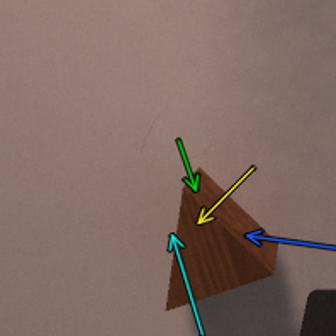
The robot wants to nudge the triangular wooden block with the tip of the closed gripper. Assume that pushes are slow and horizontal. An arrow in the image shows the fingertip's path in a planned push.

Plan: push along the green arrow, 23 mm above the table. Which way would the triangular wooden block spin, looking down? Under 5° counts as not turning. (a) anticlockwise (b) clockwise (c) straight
c
